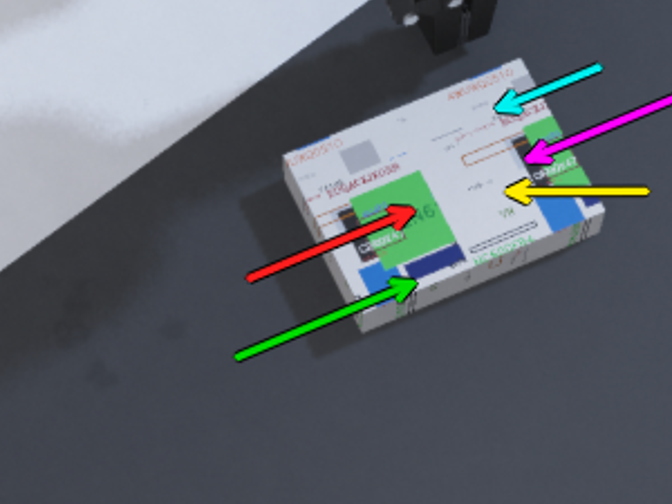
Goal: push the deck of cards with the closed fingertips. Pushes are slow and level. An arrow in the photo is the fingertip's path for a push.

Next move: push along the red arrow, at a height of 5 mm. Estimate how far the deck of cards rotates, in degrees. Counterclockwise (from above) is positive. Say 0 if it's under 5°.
0

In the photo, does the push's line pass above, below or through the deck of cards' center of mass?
Through it

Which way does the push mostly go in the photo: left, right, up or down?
right
